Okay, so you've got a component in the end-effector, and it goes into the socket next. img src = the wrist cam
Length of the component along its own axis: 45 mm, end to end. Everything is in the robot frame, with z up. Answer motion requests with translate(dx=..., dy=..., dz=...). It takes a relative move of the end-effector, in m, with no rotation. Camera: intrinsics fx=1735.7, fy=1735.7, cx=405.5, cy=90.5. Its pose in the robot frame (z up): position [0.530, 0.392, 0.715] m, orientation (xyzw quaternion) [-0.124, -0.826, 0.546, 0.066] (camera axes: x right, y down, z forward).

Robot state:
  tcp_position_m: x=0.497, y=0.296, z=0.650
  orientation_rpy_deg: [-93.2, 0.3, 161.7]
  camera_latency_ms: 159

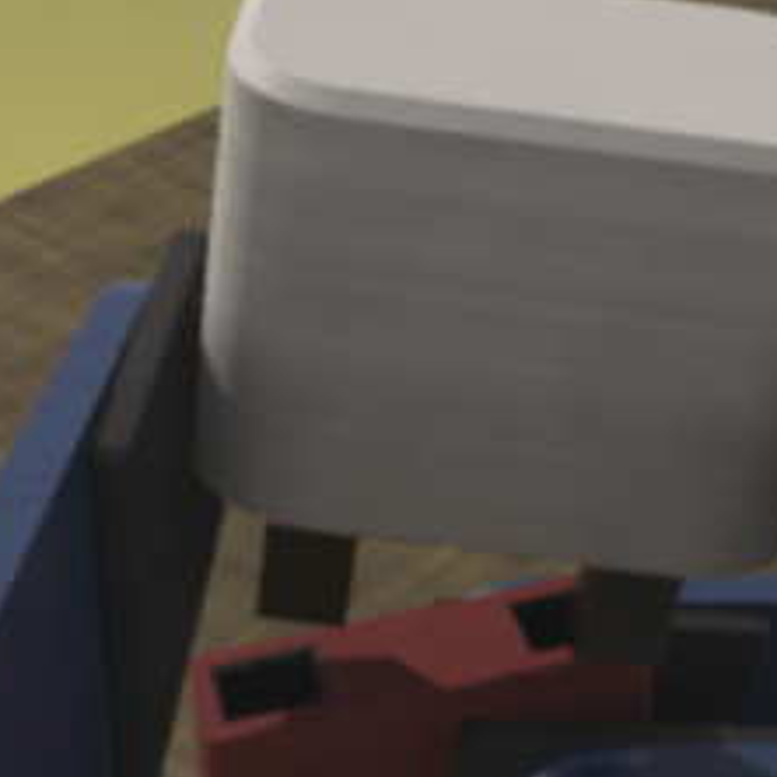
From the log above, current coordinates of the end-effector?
x=0.497, y=0.296, z=0.650

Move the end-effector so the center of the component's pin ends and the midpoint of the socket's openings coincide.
translate(dx=0.002, dy=-0.001, dz=-0.002)
